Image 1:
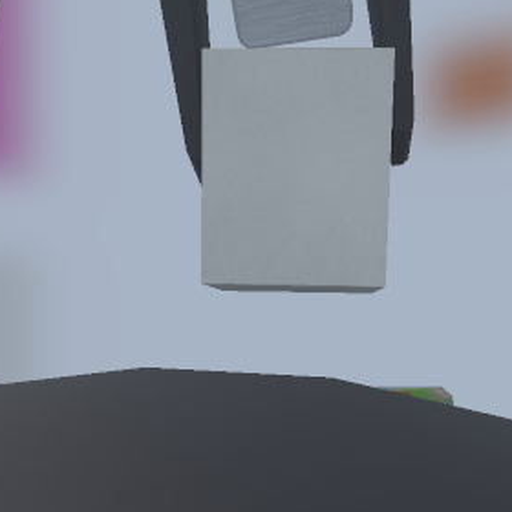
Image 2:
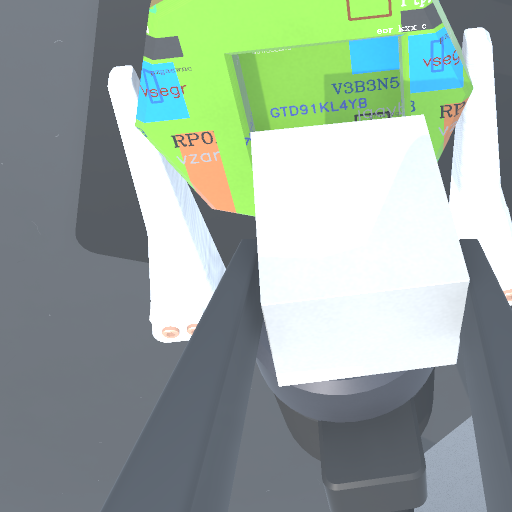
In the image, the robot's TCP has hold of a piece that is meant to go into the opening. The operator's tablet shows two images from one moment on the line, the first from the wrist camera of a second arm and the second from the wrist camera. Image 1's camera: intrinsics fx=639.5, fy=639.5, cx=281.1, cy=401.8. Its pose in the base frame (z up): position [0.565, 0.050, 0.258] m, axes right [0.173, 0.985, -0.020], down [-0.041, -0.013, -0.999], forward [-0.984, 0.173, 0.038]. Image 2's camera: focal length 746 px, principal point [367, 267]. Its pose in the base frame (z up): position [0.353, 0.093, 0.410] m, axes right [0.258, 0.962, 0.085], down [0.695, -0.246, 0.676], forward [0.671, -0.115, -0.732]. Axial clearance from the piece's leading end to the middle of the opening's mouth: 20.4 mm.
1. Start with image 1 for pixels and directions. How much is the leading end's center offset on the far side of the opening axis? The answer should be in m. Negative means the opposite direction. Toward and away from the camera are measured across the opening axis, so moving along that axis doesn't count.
-0.0021

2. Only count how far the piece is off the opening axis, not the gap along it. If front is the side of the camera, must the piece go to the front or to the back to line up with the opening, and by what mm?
To the back, 2.1 mm.

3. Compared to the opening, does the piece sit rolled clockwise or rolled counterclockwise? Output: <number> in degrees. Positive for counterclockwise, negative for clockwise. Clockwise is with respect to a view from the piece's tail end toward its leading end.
-3.1

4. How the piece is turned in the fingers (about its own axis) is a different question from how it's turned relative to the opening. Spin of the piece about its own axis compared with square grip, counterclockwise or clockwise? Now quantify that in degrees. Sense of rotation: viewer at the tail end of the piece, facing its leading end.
0.8° counterclockwise

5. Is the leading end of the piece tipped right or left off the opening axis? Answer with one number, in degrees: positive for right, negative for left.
-3.0

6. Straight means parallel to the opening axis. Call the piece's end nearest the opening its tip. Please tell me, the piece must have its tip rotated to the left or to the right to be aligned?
To the right.
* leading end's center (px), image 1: [295, 289]
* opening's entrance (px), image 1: [287, 391]
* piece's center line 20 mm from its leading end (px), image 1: [297, 185]
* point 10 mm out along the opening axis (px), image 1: [286, 342]
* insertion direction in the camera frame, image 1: [0.03, 1.00, 0.03]
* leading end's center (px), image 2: [340, 171]
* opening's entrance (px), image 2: [324, 106]
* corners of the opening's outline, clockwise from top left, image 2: [231, 58], [401, 39], [407, 148], [256, 165]
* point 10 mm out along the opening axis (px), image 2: [326, 133]
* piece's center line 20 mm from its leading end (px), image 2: [352, 246]
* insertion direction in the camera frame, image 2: [-0.08, -0.73, 0.68]
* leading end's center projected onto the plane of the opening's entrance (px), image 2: [335, 112]
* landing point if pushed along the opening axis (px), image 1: [298, 391]

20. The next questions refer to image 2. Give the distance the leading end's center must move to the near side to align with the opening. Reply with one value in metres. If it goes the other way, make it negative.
+0.0020

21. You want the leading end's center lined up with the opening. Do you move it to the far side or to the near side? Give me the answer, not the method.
near side

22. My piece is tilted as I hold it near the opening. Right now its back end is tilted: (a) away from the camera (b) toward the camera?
a

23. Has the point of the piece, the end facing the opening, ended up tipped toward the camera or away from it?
Toward the camera
